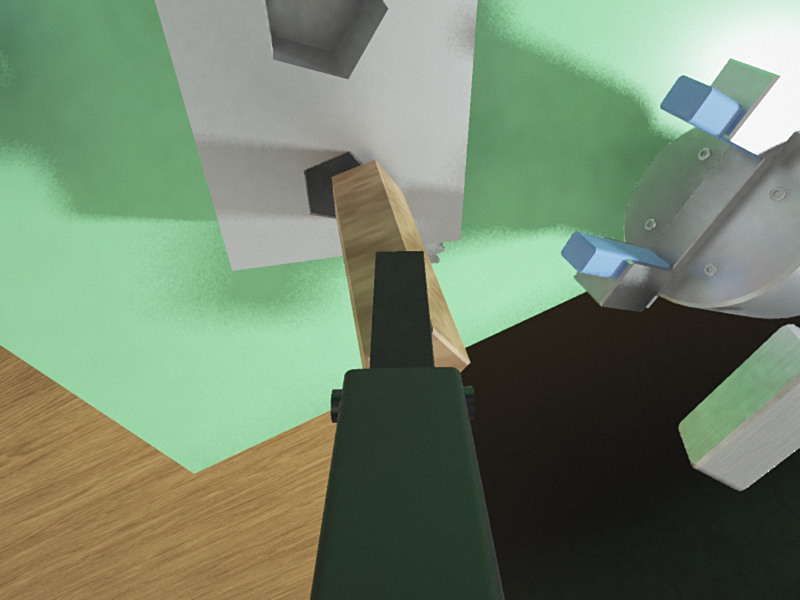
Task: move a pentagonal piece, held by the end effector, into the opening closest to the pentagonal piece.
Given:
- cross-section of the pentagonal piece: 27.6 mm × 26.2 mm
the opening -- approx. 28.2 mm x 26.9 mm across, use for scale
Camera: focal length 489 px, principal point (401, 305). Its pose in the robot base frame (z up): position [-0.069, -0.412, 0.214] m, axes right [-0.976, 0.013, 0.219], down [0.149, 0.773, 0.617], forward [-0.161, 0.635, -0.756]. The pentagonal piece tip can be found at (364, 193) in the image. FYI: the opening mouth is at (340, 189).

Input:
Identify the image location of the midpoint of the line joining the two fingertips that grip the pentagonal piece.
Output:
(401, 317)
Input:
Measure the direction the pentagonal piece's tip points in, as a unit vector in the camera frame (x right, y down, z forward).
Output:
[-0.19, -0.65, 0.74]
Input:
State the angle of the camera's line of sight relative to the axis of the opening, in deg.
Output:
26.1 degrees
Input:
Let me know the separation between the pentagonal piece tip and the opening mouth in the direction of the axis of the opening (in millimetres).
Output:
3.5 mm
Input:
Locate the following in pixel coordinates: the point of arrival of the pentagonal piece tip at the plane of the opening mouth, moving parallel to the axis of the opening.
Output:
(363, 189)
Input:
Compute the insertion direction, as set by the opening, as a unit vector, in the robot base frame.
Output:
[0.00, 0.00, -1.00]
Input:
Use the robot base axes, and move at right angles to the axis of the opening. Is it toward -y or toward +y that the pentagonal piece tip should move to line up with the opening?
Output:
-y
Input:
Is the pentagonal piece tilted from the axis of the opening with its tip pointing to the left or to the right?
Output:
right
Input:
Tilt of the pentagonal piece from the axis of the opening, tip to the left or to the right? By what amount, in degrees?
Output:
right, 2.1 degrees
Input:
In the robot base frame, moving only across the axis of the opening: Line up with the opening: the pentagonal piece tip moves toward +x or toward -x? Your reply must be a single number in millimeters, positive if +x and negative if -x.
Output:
8.7
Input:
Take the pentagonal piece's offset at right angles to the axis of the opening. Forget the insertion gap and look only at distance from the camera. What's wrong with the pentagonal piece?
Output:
Too far from the camera.
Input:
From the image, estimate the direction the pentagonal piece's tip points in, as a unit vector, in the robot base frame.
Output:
[-0.03, -0.04, -1.00]
